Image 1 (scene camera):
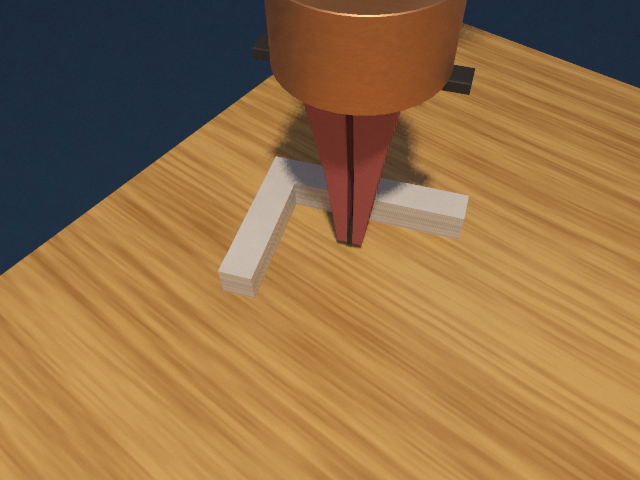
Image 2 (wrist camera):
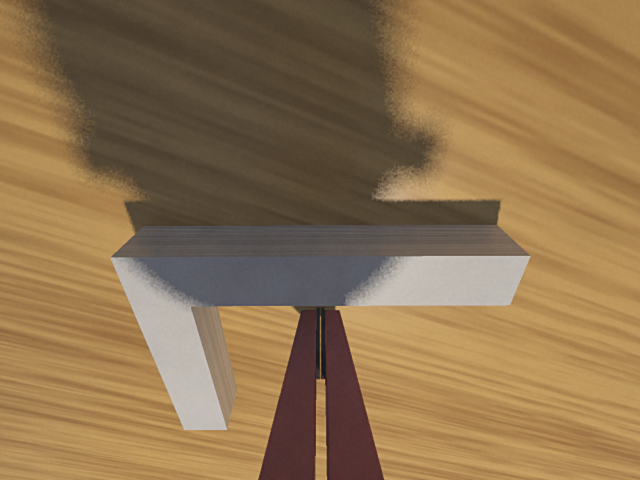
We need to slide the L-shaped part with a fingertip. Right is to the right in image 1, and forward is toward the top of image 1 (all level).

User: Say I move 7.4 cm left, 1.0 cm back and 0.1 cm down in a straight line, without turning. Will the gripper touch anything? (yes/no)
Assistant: yes
